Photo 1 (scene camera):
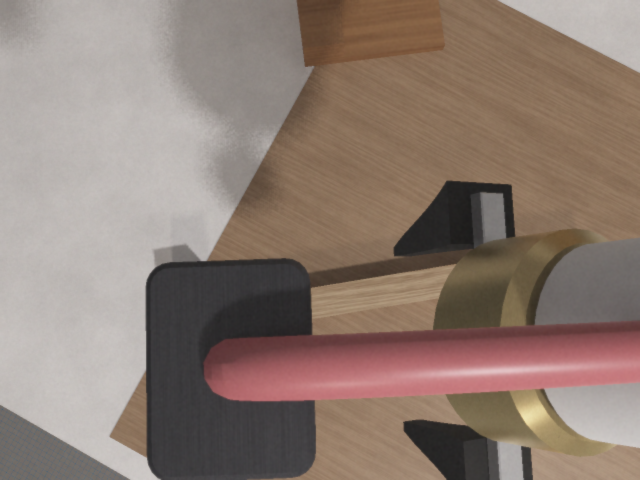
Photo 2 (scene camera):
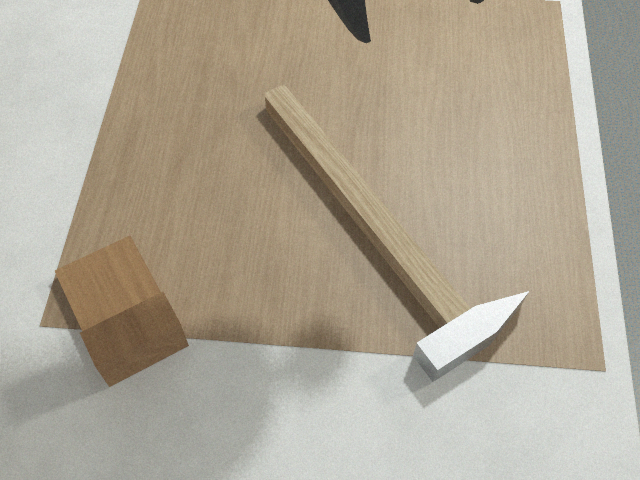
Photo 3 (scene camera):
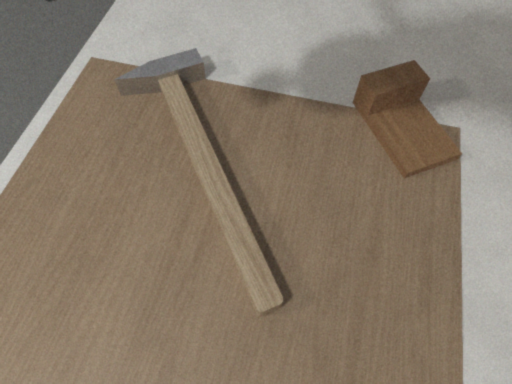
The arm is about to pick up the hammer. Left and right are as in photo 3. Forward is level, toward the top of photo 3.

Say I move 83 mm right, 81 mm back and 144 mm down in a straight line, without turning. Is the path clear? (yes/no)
yes
